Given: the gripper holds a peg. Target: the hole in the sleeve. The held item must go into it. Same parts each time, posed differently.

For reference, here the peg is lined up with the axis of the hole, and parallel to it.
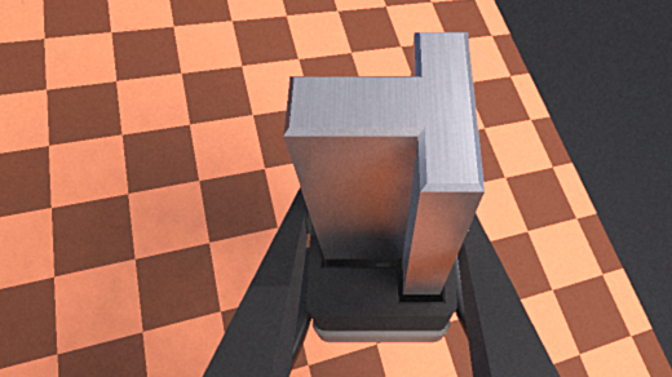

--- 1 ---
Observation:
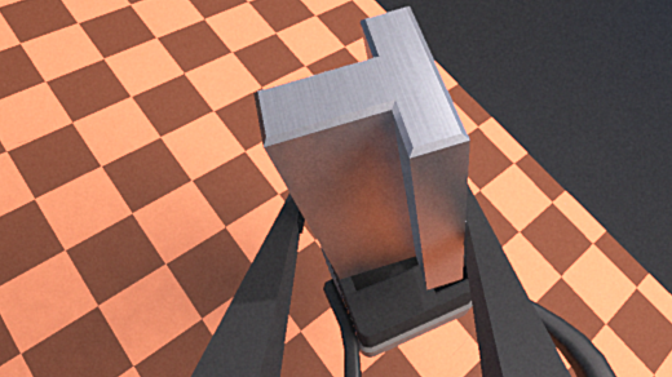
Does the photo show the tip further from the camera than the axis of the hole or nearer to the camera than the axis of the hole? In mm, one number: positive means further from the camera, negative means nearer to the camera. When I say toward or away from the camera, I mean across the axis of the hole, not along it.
-4.7
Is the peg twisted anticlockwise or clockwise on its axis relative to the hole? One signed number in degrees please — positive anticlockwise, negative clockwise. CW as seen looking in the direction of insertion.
-7
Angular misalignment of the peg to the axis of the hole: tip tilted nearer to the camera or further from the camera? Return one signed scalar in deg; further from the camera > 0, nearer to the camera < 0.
-3
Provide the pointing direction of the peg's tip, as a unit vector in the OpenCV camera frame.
[0.11, 0.53, 0.84]
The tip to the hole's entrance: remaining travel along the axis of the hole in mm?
18.4 mm

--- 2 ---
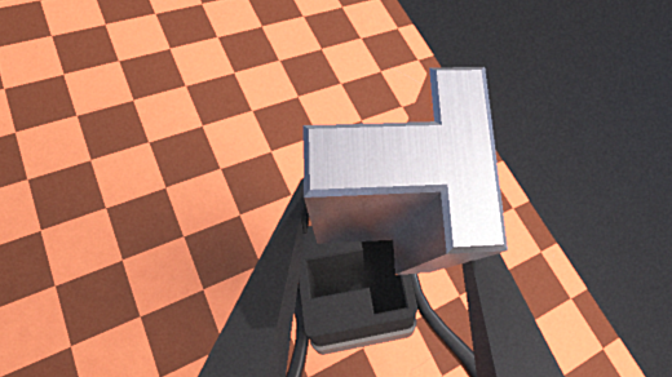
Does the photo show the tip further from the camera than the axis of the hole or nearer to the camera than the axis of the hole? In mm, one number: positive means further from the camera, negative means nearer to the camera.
0.2
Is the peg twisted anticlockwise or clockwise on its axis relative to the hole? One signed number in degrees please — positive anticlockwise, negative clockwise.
-7
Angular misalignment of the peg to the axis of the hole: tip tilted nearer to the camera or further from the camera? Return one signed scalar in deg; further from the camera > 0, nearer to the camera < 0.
12
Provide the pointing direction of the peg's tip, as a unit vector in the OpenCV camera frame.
[-0.09, 0.29, 0.95]
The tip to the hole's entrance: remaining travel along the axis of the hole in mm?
60.0 mm

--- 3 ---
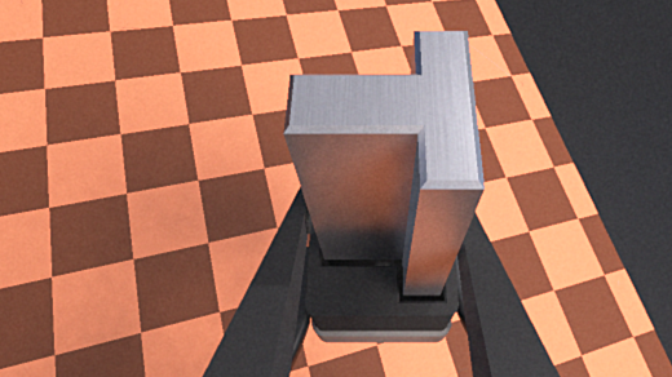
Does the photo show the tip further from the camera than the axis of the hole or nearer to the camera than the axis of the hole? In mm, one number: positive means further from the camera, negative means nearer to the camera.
0.0
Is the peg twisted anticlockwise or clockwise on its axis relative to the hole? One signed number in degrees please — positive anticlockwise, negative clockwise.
0
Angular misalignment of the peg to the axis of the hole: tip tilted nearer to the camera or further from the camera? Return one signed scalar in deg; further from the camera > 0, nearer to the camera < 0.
0
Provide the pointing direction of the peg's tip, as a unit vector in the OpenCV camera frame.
[0.00, 0.49, 0.87]
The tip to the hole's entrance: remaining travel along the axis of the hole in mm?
0.2 mm

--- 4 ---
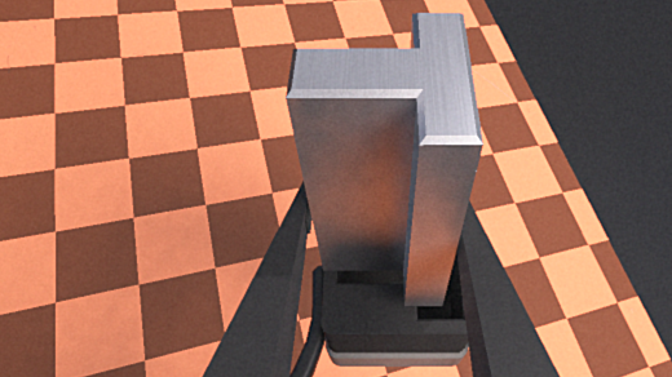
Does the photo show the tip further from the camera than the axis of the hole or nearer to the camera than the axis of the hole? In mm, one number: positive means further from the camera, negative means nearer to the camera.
0.9
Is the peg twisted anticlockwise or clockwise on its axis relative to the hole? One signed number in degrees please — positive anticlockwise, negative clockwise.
0
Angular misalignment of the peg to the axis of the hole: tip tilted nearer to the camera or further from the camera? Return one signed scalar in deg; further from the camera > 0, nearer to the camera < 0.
-5
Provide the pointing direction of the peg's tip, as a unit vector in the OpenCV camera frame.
[0.00, 0.61, 0.79]
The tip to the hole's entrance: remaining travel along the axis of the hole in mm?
1.6 mm

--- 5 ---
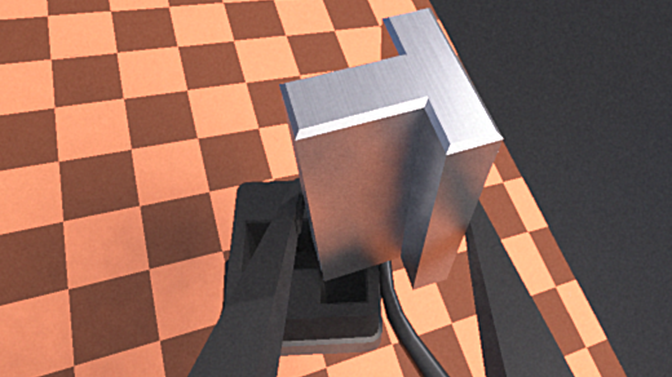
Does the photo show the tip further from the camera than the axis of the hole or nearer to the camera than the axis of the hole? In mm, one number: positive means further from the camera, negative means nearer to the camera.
-4.1
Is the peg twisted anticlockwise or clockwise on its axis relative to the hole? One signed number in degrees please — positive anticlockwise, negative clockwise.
16
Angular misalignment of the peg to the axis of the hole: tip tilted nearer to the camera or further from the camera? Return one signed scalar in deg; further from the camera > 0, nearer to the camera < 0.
0
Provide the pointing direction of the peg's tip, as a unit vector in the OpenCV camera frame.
[-0.03, 0.55, 0.84]
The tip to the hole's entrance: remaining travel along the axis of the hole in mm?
0.2 mm

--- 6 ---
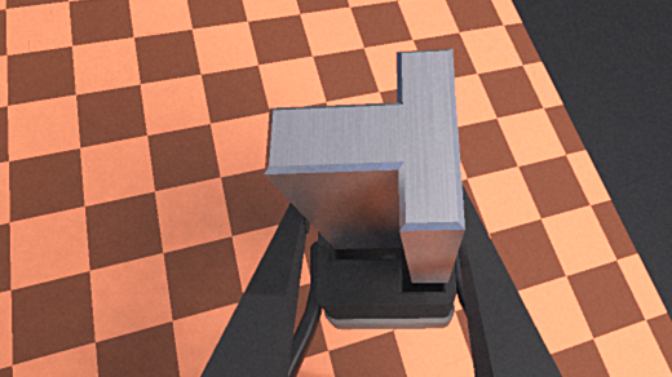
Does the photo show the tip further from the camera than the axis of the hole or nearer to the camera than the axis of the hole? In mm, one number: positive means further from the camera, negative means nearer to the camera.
-1.2
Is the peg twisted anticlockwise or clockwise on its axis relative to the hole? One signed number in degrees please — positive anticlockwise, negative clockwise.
0
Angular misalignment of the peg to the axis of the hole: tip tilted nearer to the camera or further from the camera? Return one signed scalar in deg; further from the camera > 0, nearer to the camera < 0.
6
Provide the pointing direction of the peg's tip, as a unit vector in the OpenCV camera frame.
[0.08, 0.37, 0.93]
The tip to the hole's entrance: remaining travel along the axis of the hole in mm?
11.3 mm

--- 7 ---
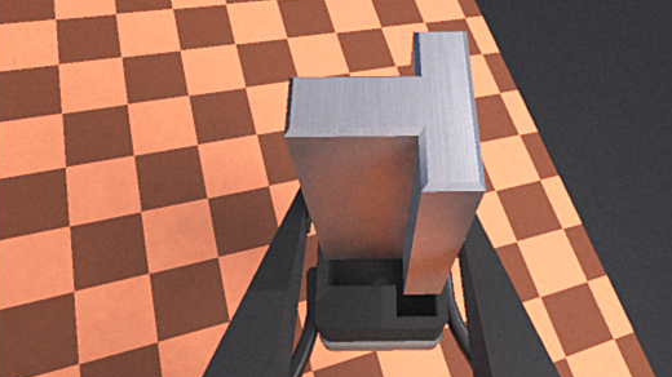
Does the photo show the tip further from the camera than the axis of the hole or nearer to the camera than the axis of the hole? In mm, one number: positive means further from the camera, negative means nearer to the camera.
0.0
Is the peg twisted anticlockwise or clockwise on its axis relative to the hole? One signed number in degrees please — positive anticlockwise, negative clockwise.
0
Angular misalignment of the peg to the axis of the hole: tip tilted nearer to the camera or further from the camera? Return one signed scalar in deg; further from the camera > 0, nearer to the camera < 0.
0
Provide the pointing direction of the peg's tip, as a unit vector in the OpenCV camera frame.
[0.00, 0.48, 0.88]
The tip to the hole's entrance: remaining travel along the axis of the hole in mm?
27.8 mm
